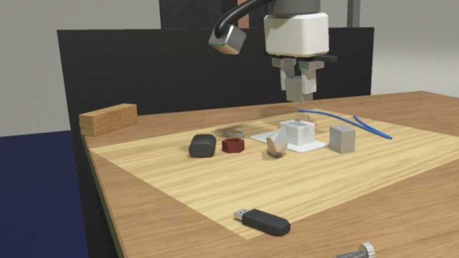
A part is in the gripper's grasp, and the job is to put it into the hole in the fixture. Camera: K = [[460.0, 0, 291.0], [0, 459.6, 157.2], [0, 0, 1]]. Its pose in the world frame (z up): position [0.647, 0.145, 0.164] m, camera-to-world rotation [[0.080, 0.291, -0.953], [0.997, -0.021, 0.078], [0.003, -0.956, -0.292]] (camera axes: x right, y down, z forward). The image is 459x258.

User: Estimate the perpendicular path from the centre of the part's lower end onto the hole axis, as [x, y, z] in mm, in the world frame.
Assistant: [3.5, -3.9, 0.0]

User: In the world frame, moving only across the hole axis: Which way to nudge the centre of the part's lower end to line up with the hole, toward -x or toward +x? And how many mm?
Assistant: Can't tell exactly from this view: somewhere between 3.0 mm -x and 21.0 mm +x. I'd look again from closer, or from another side.

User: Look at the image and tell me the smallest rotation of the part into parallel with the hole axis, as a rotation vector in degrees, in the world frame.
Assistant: [-4, -3, 0]

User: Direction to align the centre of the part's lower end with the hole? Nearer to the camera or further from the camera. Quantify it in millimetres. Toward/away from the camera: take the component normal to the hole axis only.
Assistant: Hard to tell from this view: probably between 16.0 mm nearer and 10.0 mm further. A closer look or another angle would help.

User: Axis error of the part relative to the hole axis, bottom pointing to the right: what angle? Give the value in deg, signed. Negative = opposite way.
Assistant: 4

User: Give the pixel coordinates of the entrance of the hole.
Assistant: (296, 123)

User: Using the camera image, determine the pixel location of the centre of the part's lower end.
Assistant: (299, 99)

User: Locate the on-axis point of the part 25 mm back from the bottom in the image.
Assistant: (298, 81)

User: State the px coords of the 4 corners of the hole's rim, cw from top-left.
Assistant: (282, 122), (295, 119), (311, 123), (298, 126)

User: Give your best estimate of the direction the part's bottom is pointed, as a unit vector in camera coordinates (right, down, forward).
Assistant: [0.06, 0.93, 0.35]

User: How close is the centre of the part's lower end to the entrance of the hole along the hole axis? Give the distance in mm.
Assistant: 31.5 mm

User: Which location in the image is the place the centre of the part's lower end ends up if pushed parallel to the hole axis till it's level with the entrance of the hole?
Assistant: (299, 122)

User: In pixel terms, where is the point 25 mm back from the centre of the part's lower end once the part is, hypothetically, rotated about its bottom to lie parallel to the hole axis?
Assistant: (299, 81)
